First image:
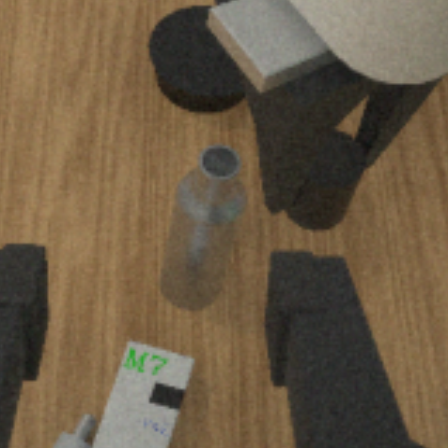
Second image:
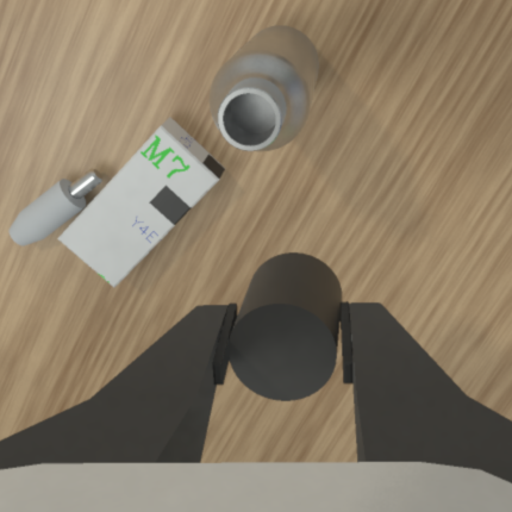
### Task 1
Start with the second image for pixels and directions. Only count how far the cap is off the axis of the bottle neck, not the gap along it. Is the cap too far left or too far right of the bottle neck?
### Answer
right
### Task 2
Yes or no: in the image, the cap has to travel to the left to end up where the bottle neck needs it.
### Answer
Yes
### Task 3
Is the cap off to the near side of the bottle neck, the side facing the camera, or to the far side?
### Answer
far
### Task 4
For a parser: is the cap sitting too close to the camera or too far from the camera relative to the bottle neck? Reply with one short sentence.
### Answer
It is too far from the camera.
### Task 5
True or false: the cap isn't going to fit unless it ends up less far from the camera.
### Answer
True
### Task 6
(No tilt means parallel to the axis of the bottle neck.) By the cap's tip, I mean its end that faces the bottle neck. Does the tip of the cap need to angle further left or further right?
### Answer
Further left
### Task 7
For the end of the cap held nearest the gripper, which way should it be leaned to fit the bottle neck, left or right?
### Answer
right
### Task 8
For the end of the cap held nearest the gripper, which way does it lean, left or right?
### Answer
left
